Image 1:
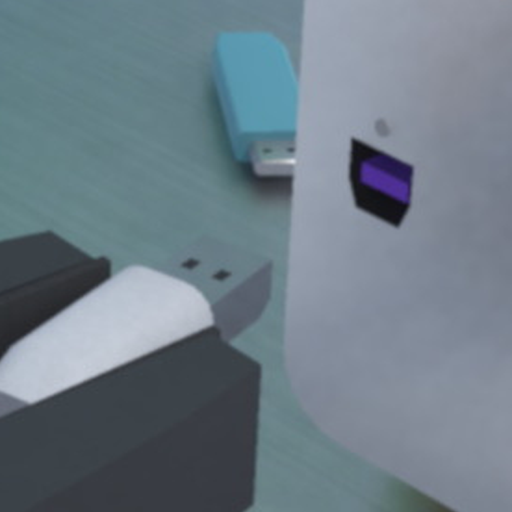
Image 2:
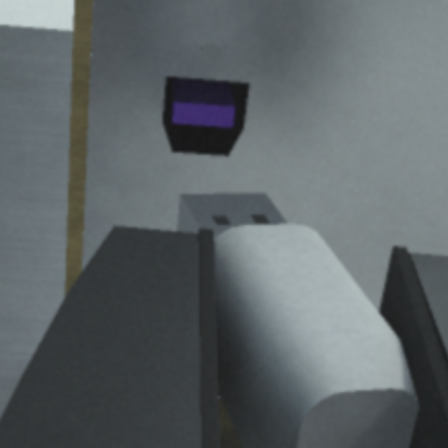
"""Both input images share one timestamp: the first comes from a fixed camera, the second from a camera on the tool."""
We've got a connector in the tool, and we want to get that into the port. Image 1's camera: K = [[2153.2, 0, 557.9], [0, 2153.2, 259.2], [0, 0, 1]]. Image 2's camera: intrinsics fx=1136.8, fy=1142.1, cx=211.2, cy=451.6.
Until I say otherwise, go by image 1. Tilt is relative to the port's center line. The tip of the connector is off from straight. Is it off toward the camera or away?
away

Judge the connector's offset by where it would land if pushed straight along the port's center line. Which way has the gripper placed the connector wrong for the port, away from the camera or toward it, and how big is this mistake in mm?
Away from the camera, 1.8 mm.

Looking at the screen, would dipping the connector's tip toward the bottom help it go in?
Yes

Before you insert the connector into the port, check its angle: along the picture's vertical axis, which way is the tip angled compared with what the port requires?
Up

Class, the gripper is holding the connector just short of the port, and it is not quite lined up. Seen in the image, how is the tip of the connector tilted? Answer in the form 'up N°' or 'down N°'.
up 7°

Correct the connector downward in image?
No
